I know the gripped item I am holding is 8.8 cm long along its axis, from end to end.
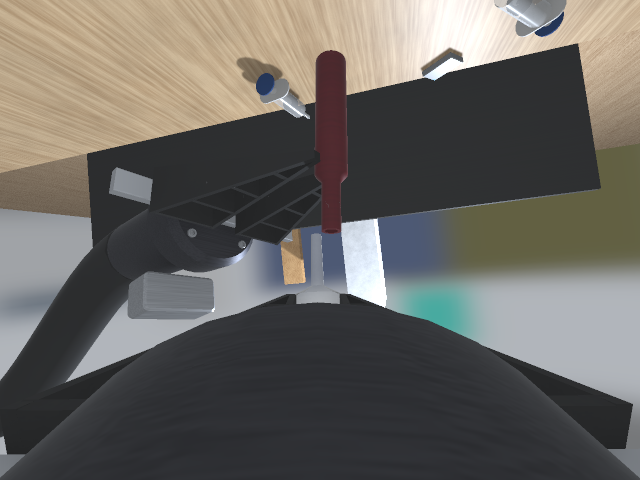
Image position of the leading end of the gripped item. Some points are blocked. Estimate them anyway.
(316, 234)
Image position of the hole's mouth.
(331, 231)
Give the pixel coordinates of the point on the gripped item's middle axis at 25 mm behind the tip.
(317, 297)
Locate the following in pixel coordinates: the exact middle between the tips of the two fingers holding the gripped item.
(317, 298)
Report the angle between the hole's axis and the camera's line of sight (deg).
74.0 deg
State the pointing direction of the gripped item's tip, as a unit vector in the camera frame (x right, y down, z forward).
[-0.03, -0.97, 0.25]
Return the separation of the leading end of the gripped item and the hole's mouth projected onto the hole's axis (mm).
3.0 mm
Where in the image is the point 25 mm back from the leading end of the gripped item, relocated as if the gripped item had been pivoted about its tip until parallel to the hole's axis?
(315, 297)
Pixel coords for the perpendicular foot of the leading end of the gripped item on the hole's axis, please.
(331, 237)
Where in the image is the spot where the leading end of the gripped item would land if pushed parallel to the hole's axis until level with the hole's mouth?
(316, 227)
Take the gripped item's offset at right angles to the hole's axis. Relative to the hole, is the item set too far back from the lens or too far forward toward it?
Too far forward toward the lens, 4.8 mm.
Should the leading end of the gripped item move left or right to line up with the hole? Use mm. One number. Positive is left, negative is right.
-6.3
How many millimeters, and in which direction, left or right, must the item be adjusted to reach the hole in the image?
6.3 mm, right
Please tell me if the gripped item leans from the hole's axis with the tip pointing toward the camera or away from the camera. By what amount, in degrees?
away, 0.1 deg
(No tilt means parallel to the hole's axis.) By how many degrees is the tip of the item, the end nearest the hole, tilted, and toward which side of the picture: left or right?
2.0° to the left
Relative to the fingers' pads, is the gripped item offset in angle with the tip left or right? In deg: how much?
left, 1.3 deg
